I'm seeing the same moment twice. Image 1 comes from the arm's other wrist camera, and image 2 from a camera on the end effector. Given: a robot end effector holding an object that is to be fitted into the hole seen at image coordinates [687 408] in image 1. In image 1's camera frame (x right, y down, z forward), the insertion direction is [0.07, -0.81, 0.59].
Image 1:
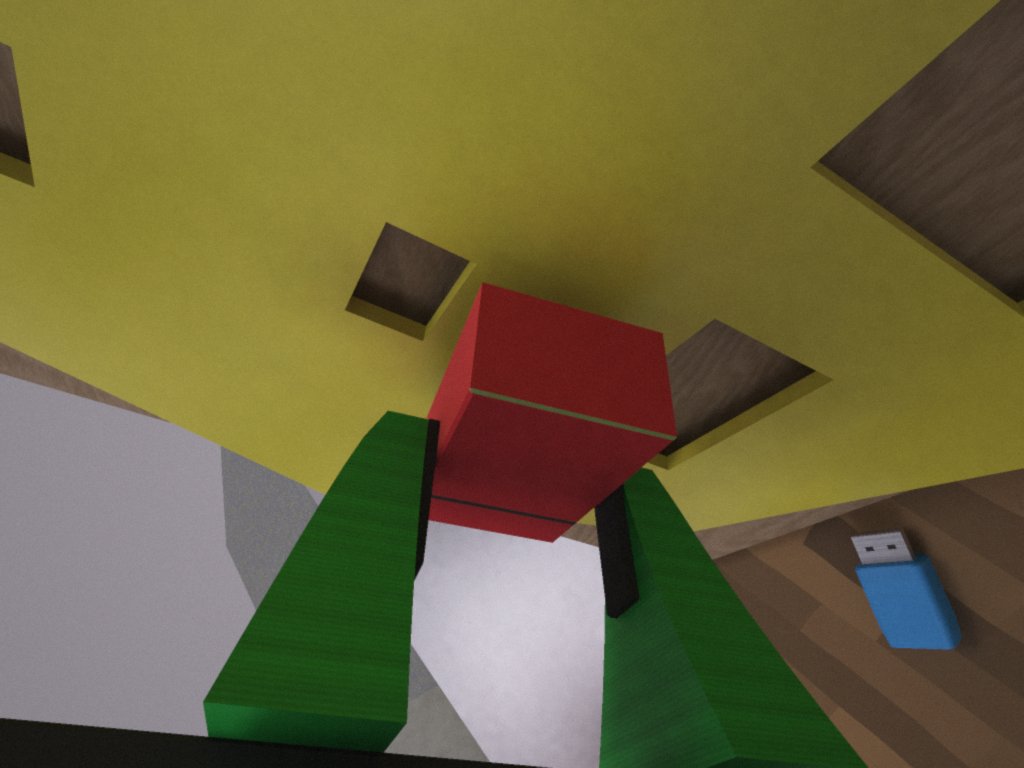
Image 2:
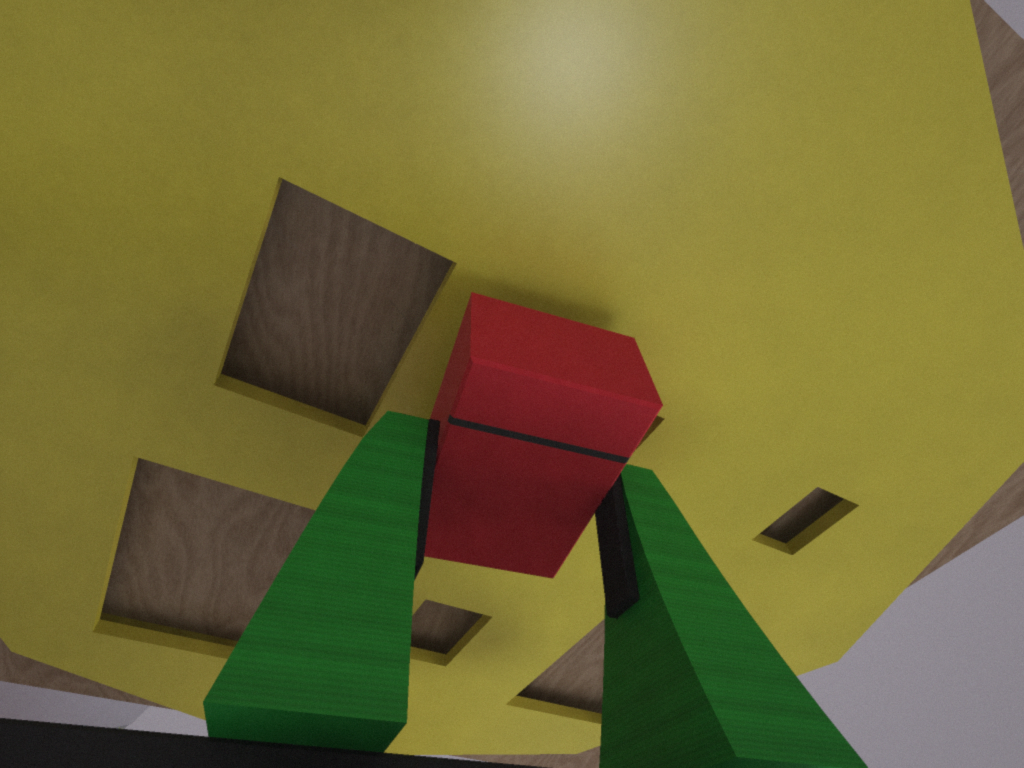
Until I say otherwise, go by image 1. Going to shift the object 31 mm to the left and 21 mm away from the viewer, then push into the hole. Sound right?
No. That move goes the wrong way. Twist the object 11° clockwise, as seen from its back end. Move the object 31 mm to the right and 21 mm away from the viewer. Then push it straight in.
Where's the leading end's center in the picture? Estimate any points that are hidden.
(526, 384)
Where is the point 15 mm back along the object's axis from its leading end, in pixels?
(522, 456)
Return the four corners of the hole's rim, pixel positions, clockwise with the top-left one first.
(565, 432), (714, 318), (834, 379), (668, 470)
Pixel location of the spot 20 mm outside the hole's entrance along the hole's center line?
(699, 494)
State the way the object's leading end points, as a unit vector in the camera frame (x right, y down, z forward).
[0.06, -0.81, 0.58]
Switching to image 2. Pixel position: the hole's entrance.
(327, 328)
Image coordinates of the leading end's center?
(513, 410)
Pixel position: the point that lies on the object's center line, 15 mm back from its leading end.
(517, 465)
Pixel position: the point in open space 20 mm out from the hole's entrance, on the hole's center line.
(302, 393)
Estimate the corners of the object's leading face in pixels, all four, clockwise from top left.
(473, 294), (629, 337), (542, 498), (414, 472)
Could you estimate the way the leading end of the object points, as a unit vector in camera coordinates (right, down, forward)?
[-0.04, -0.60, 0.80]
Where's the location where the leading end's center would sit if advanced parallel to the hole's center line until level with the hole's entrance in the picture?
(510, 387)
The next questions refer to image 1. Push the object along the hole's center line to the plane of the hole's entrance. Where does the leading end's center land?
(527, 354)
